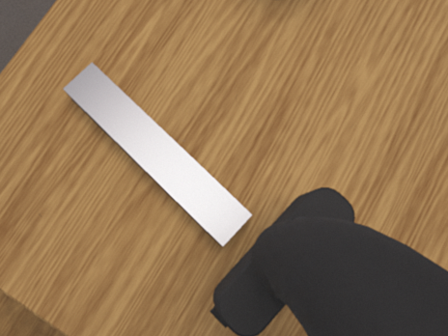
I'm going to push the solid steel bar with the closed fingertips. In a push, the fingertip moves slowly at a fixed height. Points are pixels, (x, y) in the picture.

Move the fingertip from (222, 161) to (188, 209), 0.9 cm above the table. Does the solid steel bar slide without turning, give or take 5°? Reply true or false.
false
